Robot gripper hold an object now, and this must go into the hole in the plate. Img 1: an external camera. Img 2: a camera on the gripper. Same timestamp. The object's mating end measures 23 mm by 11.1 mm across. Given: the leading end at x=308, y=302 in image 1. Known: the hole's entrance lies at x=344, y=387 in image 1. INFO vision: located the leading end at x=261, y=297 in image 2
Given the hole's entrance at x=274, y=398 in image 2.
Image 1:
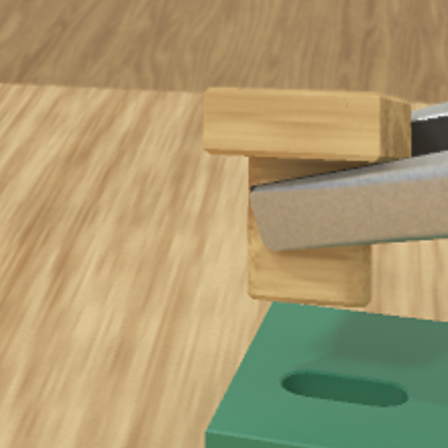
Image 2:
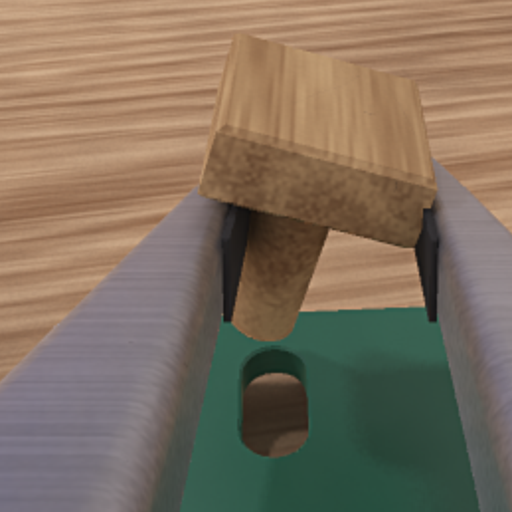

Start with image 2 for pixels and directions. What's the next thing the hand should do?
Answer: Tilt the object's tail end 17° left and 2° towards the camera, pivoting on its leading end. Roll it 3° counterclockwise, as seen from its tail end. Shift the object 1.6 mm right and 6.5 mm towards the camera. Then guide it straight in.
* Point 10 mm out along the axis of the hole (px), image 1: x=344, y=337
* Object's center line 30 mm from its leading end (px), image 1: x=309, y=140
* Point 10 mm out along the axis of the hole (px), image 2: x=272, y=354
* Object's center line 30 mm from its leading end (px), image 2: x=312, y=148
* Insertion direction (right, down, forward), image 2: [0.00, 0.88, 0.47]
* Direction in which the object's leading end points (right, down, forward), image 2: [-0.30, 0.87, 0.39]
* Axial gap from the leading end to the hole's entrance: 16.6 mm
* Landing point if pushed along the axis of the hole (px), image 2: x=264, y=369
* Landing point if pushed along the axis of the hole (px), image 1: x=308, y=386
